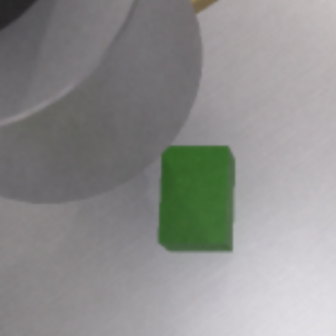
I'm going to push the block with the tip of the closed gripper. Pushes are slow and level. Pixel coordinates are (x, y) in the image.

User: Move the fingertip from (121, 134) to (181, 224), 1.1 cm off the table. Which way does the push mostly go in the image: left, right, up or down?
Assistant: down

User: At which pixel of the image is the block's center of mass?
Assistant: (198, 199)

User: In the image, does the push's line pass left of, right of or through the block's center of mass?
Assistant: Left of it

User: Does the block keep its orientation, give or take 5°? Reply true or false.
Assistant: false
